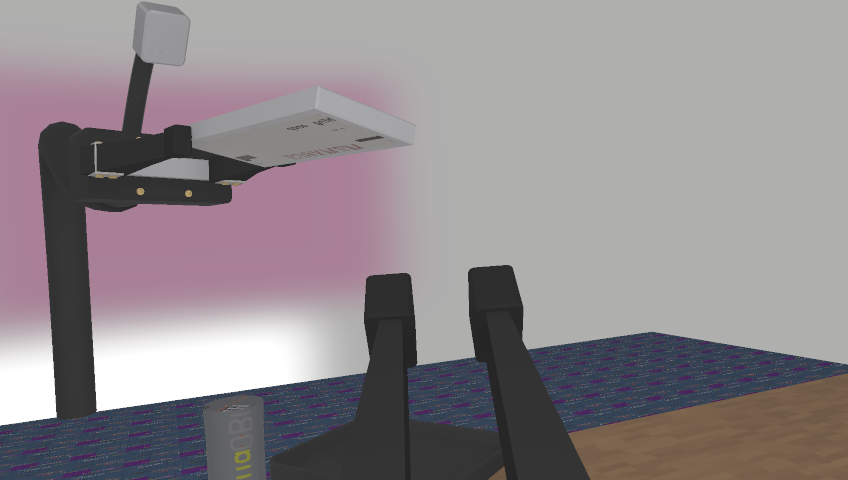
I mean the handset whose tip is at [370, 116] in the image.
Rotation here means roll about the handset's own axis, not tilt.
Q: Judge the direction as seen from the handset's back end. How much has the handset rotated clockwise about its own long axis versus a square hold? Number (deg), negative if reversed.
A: -9.6
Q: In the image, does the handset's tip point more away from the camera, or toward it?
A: Toward
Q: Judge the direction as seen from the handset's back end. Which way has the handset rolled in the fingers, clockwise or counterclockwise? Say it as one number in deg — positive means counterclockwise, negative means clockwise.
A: 9.6
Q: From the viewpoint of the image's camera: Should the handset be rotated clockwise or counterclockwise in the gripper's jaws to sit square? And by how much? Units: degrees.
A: Counterclockwise, 9.6°
